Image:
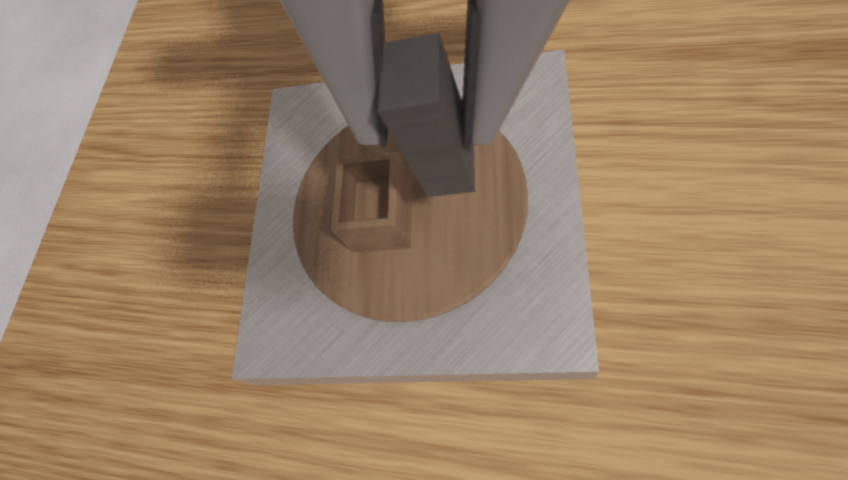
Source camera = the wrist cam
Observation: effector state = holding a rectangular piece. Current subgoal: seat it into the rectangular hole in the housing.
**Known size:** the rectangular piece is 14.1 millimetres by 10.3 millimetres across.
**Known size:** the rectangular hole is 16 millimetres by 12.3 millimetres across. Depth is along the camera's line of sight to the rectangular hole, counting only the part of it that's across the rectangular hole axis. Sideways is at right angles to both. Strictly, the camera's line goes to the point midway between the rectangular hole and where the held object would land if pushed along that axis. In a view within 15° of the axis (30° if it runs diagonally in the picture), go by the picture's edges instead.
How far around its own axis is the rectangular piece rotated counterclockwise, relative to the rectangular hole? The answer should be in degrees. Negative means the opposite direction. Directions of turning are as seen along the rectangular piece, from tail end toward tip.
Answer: 0.0

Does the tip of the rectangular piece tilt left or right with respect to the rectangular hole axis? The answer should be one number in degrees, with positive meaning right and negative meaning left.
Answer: 2.6

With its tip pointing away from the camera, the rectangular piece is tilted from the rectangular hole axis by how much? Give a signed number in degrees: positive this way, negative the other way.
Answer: -1.5

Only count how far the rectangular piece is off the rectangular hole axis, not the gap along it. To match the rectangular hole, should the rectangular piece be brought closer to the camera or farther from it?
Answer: Farther

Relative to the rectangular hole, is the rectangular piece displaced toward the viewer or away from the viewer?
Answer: Toward the viewer

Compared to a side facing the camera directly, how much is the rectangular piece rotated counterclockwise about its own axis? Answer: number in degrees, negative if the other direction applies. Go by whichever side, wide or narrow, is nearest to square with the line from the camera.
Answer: -20.4

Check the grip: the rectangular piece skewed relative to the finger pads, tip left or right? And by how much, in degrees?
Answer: 15.2 deg right

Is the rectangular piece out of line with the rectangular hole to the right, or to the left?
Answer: right

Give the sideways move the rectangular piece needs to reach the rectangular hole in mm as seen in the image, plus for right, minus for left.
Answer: -20.3 mm

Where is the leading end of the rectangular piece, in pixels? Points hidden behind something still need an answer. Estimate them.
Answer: x=451, y=166

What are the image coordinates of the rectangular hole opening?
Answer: x=364, y=189

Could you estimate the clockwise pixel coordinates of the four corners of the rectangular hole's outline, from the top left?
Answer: x=342, y=163, x=389, y=158, x=387, y=217, x=338, y=221

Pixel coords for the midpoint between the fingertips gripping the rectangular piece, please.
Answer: x=425, y=133

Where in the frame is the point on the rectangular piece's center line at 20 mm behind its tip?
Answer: x=428, y=114

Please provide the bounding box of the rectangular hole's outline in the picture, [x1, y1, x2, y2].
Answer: [338, 158, 389, 221]

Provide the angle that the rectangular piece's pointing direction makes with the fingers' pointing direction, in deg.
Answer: 27.8

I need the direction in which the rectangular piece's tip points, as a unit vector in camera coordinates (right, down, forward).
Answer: [0.26, 0.37, 0.89]

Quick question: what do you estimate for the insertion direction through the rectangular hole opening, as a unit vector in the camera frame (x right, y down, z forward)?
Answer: [0.21, 0.37, 0.90]

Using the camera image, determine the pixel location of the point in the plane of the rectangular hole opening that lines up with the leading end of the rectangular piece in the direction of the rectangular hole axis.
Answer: x=458, y=187

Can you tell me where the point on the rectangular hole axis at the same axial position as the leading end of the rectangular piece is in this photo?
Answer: x=350, y=170

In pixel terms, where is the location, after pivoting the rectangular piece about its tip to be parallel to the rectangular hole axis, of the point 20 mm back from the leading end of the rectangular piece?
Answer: x=433, y=113

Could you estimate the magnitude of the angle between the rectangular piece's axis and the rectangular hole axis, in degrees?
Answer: 3.0
